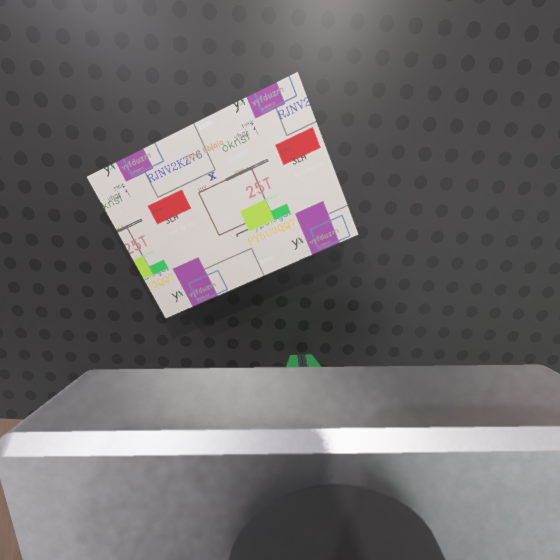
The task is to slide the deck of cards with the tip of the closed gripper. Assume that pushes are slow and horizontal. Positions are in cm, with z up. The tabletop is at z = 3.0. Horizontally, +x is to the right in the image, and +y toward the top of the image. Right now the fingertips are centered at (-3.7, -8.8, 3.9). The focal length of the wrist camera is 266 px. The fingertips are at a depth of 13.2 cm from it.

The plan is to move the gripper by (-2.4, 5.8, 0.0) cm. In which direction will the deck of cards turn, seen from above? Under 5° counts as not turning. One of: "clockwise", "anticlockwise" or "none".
none

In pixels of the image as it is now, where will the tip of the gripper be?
(249, 244)

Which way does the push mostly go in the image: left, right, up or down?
up

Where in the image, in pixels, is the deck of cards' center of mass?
(229, 207)

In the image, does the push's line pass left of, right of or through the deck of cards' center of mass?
Through it
